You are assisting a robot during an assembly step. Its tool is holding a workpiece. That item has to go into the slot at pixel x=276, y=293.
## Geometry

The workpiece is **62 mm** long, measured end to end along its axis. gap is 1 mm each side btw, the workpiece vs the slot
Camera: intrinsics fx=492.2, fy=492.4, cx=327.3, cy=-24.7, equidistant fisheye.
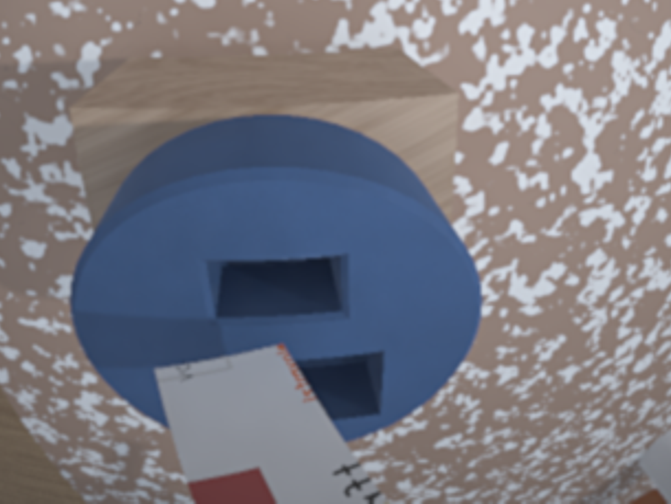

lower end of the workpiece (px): [223, 378]
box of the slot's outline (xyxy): [205, 259, 342, 321]
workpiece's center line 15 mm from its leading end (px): [247, 434]
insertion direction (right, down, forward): [-0.12, -0.05, 0.99]
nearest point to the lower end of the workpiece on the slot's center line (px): [278, 336]
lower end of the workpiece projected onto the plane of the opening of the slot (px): [226, 335]
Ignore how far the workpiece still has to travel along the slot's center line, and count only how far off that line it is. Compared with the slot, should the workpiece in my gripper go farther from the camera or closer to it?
It should go closer to the camera.
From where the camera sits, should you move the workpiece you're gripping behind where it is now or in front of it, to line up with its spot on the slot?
In front
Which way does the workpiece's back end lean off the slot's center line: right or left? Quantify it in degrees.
18° right
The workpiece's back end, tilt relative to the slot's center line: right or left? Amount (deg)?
18° right
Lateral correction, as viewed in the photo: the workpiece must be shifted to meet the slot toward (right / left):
Right
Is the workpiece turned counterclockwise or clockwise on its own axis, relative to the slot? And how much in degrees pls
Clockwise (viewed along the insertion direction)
2° clockwise
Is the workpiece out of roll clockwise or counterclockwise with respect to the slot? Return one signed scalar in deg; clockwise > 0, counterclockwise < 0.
2
